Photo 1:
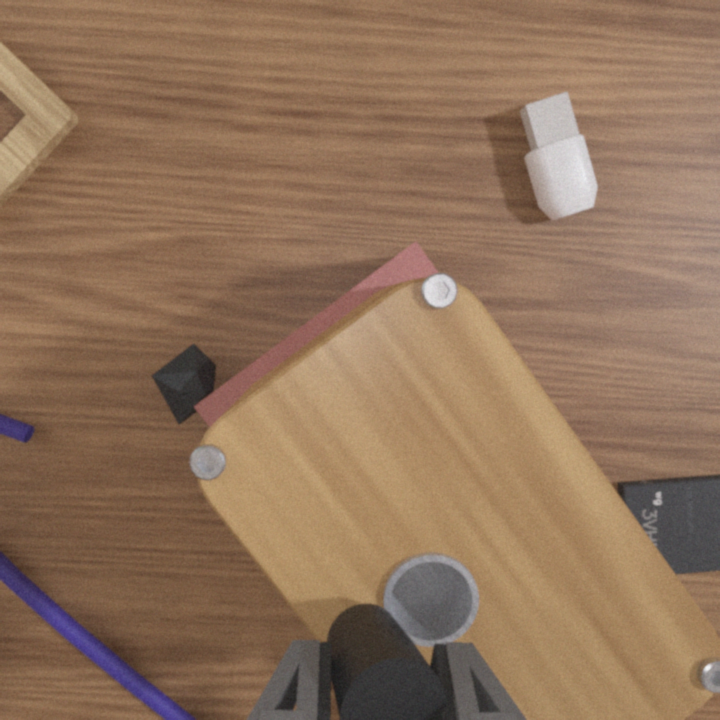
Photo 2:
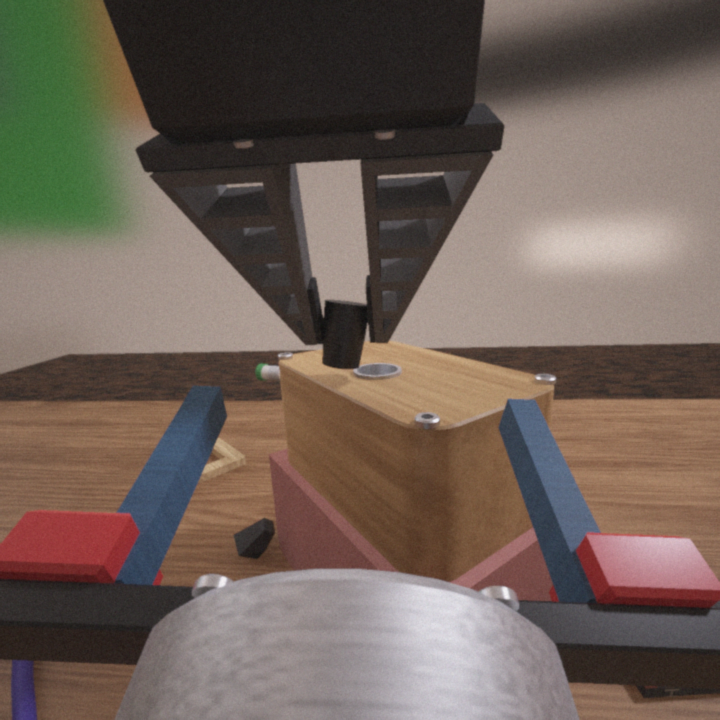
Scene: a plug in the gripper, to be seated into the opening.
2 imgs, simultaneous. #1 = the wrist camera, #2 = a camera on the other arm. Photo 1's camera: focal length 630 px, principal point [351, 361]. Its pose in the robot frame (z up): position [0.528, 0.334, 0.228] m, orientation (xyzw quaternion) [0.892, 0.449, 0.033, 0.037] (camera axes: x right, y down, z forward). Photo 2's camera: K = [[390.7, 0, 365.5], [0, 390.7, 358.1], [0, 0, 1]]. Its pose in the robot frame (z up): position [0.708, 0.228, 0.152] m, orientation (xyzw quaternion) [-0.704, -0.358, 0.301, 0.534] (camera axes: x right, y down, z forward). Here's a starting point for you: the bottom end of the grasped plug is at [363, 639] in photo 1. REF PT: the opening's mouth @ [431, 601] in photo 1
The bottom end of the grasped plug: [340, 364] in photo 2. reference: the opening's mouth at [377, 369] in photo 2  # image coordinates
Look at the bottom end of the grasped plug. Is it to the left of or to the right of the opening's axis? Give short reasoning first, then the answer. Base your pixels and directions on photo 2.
Leading end at [340, 364], opening at [377, 369]
Gap along the axis ≈ 3.8 mm
Pushed straight in, it lands at [341, 374]
Its miss has a component of 36.1 px to the left
Scale that way ≈ 2.57 px/mm
Offset = 36.1 / 2.57 = 14.0 mm
So: left
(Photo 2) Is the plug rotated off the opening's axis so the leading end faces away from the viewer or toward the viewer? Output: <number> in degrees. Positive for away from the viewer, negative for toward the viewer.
-2
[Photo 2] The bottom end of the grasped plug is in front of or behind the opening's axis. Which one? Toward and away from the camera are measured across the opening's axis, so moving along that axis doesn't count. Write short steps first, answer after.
Photo 2: leading end at [340, 364], opening at [377, 369]
Photo 1: leading end at [363, 639], opening at [431, 601]
Let g be the gap along the axis, d the offset away from photo 2's camera, and s the offset to the right in photo 2
s ≈ -14.1 mm
In photo 2 it looks 2.2 mm out along the axis: 0.96 g + 0.28 d + 0.01 s = 2.2
In photo 1 it looks 2.8 mm out along the axis: 0.46 g - 0.86 d + 0.21 s = 2.8
Solving: g = 3.8 mm, d = -4.7 mm
So: in front
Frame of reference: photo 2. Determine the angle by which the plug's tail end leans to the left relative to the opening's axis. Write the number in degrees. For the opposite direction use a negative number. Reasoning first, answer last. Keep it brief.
Leading end at [340, 364]
20 mm back along its center line: [346, 312]
If it were straight, that would be at [337, 312]
The difference has a component of 8.9 px to the right
At about 2.71 px/mm, that's 8.9 / 2.71 = 3.3 mm
Its tail end leans asin(3.3 / 20) = 9° that way, so its leading end points to the left
So: -9
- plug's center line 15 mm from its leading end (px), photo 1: [381, 681]
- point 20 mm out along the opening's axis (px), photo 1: [449, 658]
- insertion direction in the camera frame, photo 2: [0.04, 0.97, 0.25]
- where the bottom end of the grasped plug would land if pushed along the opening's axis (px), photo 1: [362, 629]
